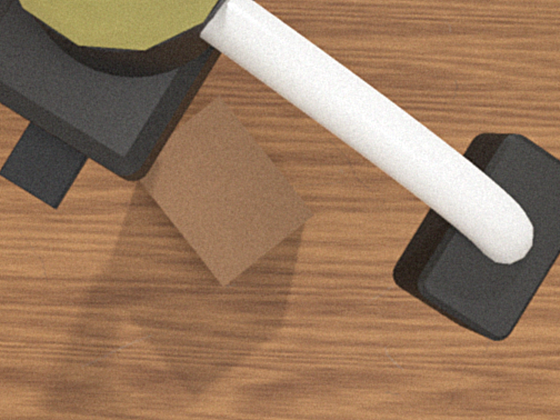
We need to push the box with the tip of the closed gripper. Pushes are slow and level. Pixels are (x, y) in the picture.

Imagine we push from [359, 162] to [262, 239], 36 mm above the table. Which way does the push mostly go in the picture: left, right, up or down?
left

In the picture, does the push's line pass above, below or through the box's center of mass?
Below it

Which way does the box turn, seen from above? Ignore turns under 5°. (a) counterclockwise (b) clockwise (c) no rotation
b
